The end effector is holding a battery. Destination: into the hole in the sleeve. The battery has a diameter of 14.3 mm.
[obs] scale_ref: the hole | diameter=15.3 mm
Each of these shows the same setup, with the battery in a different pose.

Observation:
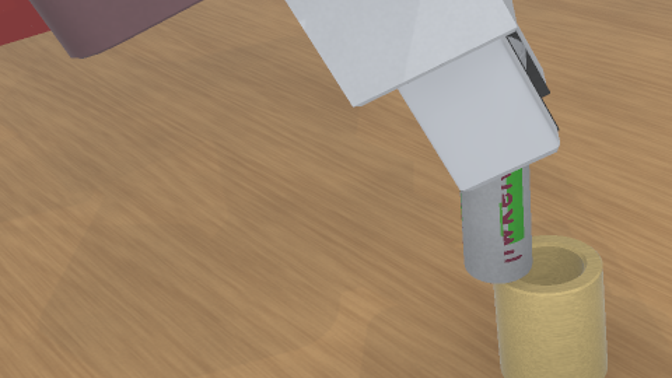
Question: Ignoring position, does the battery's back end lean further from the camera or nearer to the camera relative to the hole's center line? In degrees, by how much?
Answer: Nearer, 4°
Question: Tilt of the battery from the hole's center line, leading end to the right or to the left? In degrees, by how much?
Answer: Left, 2°
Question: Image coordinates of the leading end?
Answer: (498, 263)
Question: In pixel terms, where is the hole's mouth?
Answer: (546, 262)
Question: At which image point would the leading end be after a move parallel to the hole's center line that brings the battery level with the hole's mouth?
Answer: (498, 266)
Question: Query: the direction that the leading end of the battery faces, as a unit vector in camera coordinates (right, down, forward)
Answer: [0.07, 0.93, 0.36]
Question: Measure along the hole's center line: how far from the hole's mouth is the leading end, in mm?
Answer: 0.7 mm

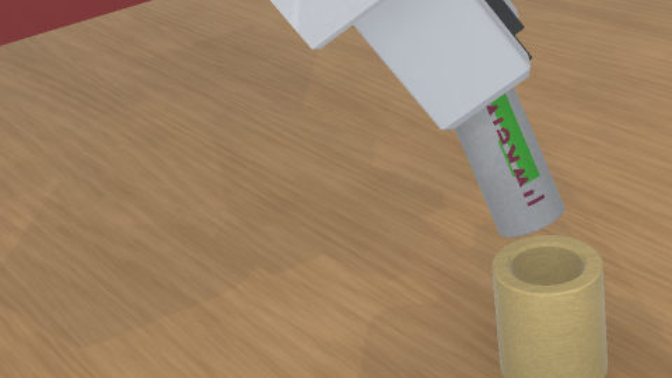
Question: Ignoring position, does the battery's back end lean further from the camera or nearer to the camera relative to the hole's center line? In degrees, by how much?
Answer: Further, 11°
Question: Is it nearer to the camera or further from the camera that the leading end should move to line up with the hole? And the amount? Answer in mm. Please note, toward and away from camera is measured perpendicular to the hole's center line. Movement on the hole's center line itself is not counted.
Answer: Further, 5.5 mm
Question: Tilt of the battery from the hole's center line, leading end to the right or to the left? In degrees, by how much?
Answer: Right, 19°
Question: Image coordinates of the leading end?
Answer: (532, 221)
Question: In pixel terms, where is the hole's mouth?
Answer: (546, 262)
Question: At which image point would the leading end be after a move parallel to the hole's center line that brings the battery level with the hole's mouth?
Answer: (536, 278)
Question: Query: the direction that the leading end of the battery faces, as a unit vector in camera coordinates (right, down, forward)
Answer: [0.39, 0.92, 0.05]
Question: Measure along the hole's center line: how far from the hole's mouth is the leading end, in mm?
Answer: 13.1 mm

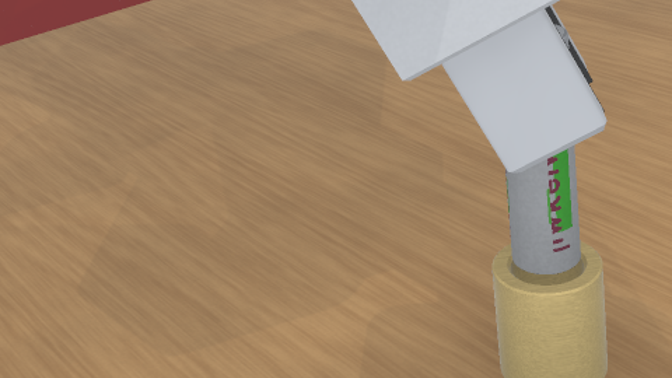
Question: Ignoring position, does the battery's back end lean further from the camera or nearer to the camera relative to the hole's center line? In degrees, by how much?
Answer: 0°
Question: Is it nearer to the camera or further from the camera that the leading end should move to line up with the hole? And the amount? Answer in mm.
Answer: 0.0 mm
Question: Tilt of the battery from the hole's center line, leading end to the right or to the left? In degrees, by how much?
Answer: 0°
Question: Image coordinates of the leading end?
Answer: (546, 257)
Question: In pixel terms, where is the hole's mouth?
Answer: (546, 262)
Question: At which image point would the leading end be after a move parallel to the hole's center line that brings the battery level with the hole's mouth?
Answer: (546, 262)
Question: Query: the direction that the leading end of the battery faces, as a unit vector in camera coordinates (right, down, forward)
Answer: [0.10, 0.95, 0.29]
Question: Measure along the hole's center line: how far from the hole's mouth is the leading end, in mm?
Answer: 1.4 mm

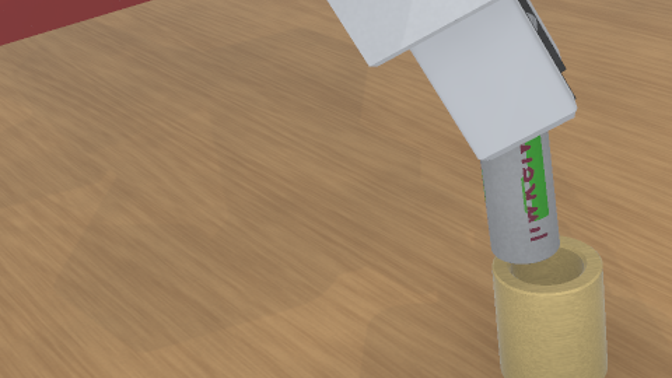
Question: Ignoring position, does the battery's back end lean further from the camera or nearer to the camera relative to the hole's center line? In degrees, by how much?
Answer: 0°
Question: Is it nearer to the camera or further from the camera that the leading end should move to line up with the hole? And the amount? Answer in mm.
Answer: Further, 0.9 mm
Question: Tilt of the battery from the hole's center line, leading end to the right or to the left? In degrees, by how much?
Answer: Right, 2°
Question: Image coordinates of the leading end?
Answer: (525, 246)
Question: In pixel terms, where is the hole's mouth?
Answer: (546, 262)
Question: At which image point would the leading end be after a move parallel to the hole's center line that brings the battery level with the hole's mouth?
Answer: (527, 266)
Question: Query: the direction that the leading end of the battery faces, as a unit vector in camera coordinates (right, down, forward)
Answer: [0.14, 0.95, 0.28]
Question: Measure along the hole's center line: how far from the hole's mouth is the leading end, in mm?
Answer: 4.6 mm

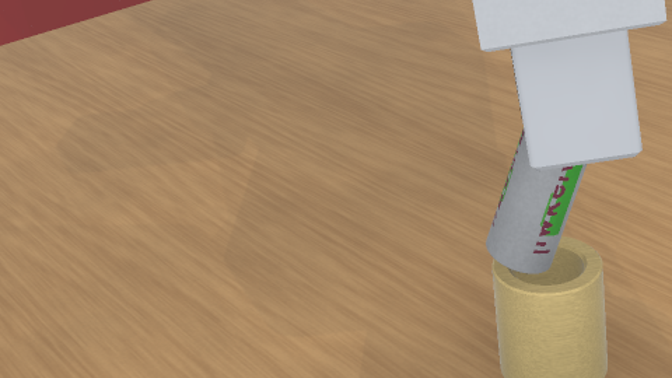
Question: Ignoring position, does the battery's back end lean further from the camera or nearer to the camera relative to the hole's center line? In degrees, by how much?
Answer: Nearer, 1°
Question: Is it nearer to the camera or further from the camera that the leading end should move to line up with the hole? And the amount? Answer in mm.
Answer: Nearer, 0.1 mm
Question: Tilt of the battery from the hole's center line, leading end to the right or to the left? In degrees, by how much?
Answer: Left, 20°
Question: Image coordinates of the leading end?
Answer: (518, 253)
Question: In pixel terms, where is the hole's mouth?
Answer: (546, 262)
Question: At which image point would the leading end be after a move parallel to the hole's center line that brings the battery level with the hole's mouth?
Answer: (518, 263)
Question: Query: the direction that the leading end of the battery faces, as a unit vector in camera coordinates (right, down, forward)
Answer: [-0.25, 0.91, 0.32]
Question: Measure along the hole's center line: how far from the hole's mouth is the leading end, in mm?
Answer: 2.4 mm

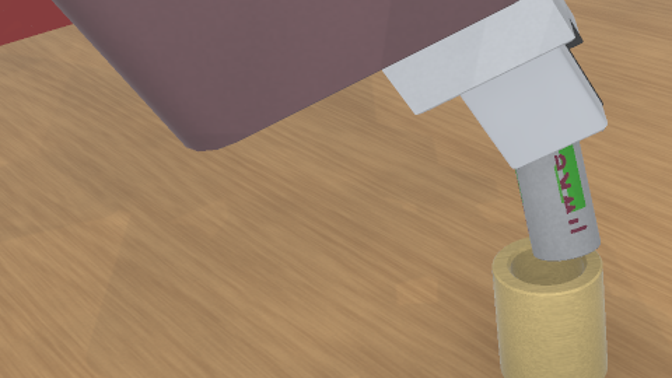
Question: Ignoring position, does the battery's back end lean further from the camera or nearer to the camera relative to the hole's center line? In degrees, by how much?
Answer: Further, 13°
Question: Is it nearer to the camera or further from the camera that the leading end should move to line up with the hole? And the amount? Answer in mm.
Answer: Nearer, 0.5 mm
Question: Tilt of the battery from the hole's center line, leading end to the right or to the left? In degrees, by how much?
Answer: Right, 8°
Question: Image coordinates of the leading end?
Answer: (567, 249)
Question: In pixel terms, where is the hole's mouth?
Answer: (546, 262)
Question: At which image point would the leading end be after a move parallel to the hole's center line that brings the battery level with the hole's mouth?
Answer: (568, 260)
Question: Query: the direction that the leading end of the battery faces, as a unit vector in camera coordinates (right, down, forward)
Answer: [0.21, 0.98, 0.04]
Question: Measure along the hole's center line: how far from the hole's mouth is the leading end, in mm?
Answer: 2.7 mm

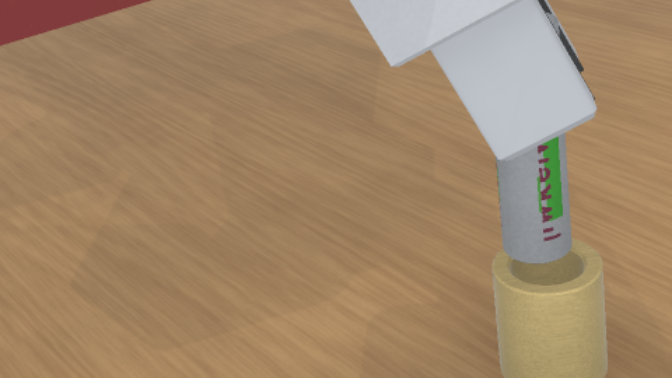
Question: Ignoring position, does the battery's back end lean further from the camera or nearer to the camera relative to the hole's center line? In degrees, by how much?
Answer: 0°
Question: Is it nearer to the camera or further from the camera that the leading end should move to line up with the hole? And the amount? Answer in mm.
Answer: Further, 0.2 mm
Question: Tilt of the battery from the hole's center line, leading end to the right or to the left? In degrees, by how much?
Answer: 0°
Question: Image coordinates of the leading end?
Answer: (537, 246)
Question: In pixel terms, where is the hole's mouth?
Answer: (546, 262)
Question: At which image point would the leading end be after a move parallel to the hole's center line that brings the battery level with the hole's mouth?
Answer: (538, 263)
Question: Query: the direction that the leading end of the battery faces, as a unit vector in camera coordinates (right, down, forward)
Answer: [0.10, 0.95, 0.29]
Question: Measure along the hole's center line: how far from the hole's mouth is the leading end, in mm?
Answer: 4.2 mm

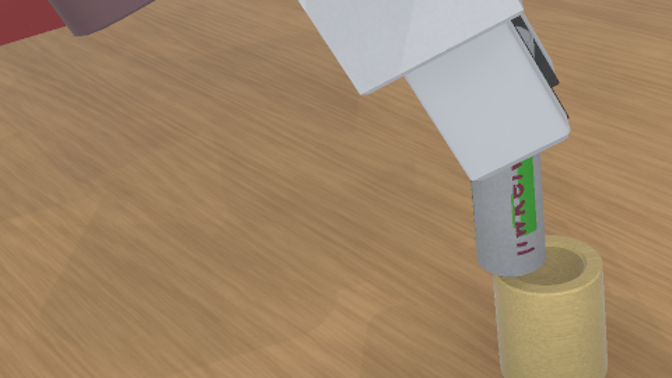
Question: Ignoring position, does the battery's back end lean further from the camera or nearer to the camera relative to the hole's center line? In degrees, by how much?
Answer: Nearer, 3°
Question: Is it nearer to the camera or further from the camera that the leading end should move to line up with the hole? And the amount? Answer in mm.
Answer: Further, 1.7 mm
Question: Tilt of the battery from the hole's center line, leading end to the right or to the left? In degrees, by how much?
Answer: 0°
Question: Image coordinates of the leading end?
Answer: (511, 257)
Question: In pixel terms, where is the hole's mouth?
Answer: (546, 262)
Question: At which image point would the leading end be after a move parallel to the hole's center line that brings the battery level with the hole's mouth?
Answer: (512, 268)
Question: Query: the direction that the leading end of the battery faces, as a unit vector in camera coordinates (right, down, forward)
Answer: [0.10, 0.94, 0.34]
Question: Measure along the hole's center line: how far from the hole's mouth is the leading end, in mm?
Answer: 2.7 mm
